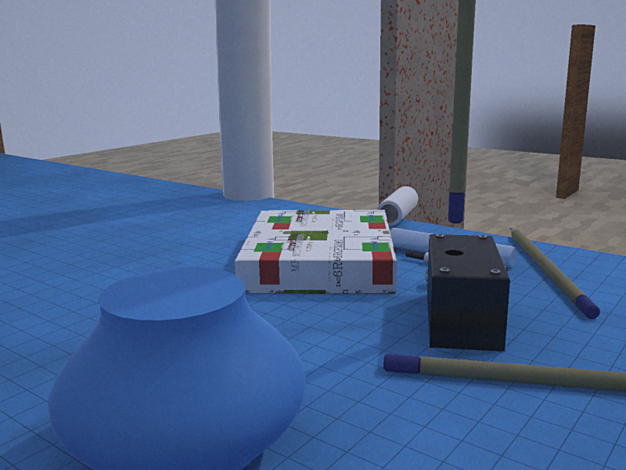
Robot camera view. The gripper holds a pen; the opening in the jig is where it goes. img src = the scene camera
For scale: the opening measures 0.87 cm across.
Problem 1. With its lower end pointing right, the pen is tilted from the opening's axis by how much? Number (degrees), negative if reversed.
0
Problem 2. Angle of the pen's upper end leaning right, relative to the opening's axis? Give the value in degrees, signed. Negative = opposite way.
0
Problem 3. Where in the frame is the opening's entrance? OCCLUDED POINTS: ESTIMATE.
(454, 252)
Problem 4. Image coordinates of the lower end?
(455, 222)
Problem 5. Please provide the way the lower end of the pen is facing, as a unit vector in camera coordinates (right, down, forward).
[0.01, 0.96, 0.28]
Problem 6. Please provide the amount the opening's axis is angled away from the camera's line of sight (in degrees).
72
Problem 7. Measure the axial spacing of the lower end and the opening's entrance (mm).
14.9
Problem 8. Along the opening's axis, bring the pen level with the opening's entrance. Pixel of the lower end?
(454, 252)
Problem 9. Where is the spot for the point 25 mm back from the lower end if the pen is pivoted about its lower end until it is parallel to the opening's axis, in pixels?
(457, 169)
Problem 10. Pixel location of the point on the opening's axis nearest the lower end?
(455, 222)
